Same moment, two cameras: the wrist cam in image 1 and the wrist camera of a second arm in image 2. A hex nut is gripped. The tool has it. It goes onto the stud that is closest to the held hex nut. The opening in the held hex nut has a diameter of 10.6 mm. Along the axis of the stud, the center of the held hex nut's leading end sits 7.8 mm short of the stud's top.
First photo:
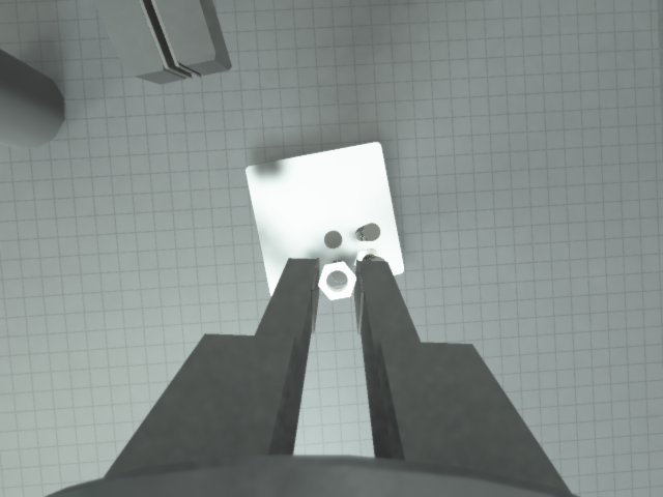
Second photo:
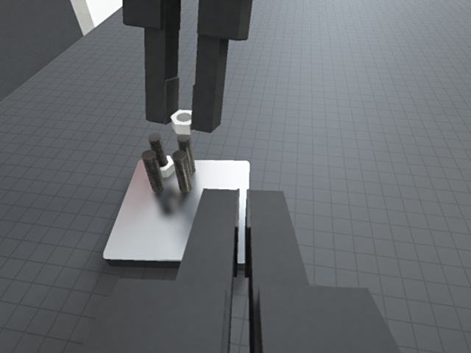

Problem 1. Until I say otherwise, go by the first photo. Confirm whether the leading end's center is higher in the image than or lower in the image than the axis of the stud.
Lower
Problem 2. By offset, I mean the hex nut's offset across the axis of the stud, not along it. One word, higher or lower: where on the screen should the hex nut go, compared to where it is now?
higher
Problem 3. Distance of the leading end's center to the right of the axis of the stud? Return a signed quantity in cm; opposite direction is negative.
-0.2
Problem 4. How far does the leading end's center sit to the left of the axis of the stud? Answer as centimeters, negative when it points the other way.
0.2
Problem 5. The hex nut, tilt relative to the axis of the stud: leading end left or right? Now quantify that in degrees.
2.2° right
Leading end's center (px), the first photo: (337, 278)
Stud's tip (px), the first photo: (339, 273)
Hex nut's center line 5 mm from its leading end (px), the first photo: (337, 280)
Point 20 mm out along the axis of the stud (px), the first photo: (342, 278)
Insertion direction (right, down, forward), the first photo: [-0.02, -0.02, 1.00]
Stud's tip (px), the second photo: (183, 137)
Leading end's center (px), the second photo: (185, 127)
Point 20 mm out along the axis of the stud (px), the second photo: (179, 113)
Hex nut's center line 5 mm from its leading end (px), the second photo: (184, 121)
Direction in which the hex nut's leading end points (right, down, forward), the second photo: [-0.03, 0.68, 0.73]
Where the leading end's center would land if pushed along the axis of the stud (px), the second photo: (186, 136)
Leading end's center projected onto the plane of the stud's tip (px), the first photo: (336, 276)
